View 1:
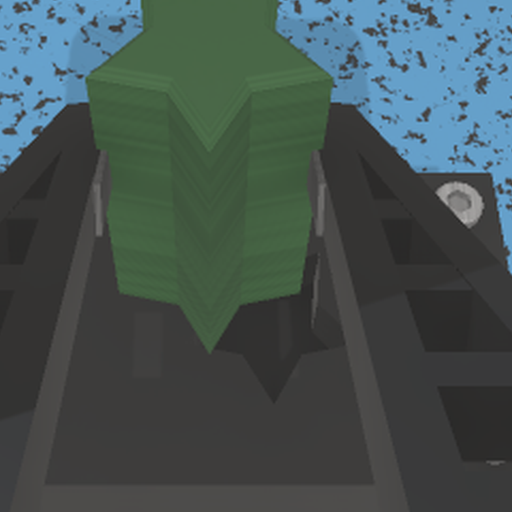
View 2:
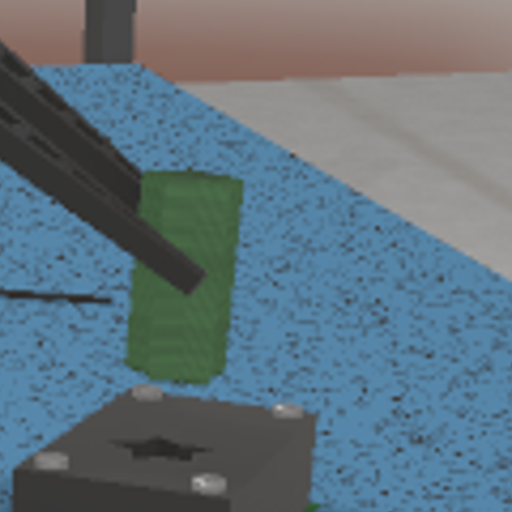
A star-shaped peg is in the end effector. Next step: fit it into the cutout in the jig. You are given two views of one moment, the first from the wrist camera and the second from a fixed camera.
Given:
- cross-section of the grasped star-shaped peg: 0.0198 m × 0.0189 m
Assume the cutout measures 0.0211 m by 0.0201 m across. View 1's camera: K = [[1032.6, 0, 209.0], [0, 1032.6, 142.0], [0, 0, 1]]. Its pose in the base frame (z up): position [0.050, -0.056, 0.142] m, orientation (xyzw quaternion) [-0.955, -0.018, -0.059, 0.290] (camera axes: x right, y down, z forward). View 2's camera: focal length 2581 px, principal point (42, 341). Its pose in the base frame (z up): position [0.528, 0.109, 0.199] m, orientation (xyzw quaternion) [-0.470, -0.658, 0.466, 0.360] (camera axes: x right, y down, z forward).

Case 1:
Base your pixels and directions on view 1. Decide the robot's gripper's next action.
Move the star-shaped peg 7.5 mm right and 0.8 mm away from the camera. Then push it straight in.
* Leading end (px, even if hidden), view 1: (209, 270)
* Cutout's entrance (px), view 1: (270, 316)
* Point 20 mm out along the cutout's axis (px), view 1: (280, 238)
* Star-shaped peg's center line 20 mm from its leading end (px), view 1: (209, 173)
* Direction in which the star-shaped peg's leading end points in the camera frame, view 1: [0.00, 0.57, 0.82]
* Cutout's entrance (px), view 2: (161, 449)
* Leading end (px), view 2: (175, 377)
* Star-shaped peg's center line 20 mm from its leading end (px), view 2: (185, 276)
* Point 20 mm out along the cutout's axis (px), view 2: (169, 348)
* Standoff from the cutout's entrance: 12.9 mm
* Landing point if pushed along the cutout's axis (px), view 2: (169, 441)
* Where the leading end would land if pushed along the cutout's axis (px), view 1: (209, 318)

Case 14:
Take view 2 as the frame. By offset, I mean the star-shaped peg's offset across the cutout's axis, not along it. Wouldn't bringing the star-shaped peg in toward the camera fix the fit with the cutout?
Yes

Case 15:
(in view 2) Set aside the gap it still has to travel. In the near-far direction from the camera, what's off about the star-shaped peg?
It's too far from the camera.
